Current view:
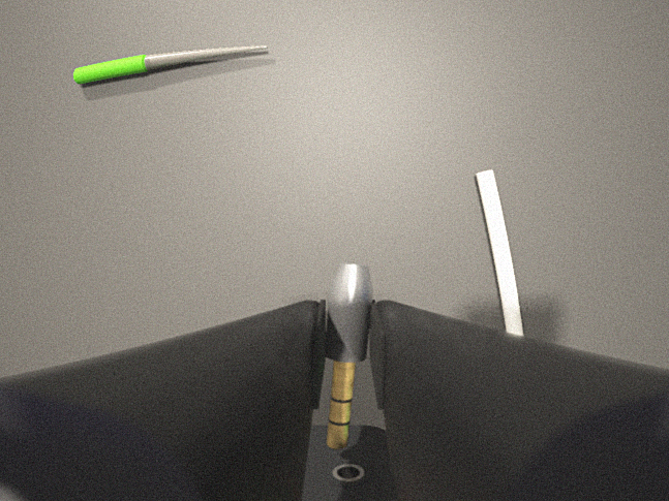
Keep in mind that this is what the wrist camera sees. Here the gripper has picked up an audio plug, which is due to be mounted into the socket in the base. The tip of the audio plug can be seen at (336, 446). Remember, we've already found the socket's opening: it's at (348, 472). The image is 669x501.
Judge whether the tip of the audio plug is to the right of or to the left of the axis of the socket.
left
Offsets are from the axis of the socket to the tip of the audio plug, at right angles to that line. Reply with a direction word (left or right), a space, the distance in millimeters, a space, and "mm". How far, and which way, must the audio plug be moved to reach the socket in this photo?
right 3 mm
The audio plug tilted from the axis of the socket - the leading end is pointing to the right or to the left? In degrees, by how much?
5.0° left
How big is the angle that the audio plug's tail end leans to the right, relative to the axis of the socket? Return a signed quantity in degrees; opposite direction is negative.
5.0
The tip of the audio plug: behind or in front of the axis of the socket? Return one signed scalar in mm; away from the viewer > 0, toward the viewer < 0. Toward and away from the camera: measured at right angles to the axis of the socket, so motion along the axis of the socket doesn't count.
7
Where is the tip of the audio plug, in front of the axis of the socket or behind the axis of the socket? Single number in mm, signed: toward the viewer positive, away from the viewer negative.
-7
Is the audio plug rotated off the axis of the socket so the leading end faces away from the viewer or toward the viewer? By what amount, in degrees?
0.8° toward
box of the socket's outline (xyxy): [336, 466, 359, 478]
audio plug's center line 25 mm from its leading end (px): (343, 371)
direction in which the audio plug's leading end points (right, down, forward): [-0.09, 1.00, -0.01]
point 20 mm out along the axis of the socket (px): (348, 414)
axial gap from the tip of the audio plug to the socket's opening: 5 mm
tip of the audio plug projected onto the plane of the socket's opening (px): (336, 460)
